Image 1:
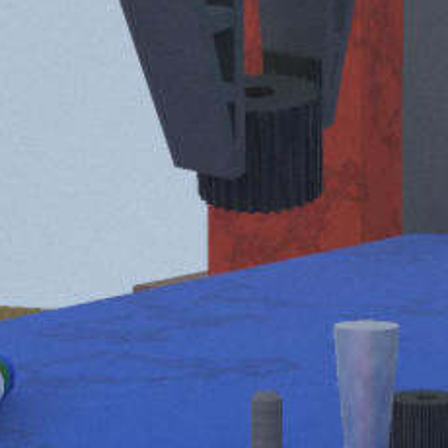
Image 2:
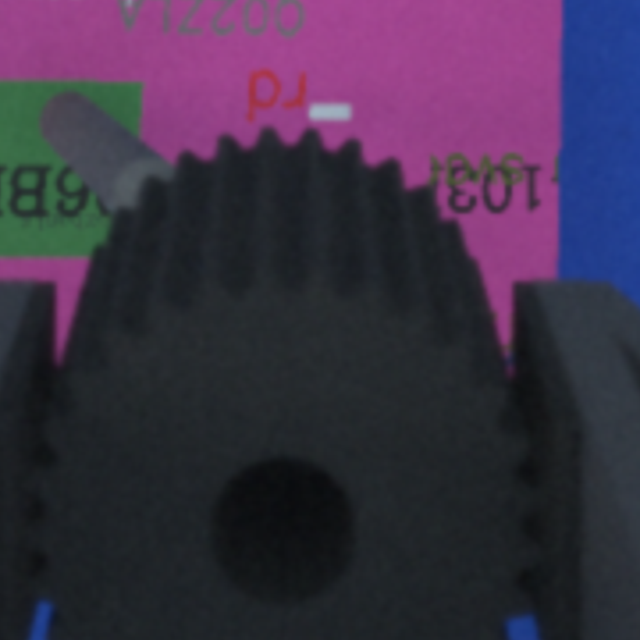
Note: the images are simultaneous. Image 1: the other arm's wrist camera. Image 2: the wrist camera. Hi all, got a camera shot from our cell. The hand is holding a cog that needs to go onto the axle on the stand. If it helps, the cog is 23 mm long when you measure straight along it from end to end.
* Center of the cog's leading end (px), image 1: (261, 189)
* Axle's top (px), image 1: (266, 391)
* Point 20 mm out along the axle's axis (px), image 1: (265, 304)
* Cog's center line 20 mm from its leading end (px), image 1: (257, 103)
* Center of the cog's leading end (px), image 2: (283, 332)
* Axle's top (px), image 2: (154, 199)
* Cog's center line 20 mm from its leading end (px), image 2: (282, 503)
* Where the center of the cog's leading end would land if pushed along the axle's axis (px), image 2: (141, 198)
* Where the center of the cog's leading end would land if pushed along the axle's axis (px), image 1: (262, 392)

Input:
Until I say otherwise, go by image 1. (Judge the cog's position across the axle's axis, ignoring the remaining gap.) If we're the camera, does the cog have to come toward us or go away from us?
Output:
away from us

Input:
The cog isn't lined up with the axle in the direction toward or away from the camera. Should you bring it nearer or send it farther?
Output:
Farther

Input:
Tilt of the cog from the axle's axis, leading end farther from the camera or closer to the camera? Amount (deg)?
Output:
Farther, 20°

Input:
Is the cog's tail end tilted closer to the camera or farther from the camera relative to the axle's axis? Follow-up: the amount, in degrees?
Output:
Closer, 20°

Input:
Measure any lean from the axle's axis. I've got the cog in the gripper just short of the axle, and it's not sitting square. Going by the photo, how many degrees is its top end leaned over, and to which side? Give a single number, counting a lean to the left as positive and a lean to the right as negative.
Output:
2°
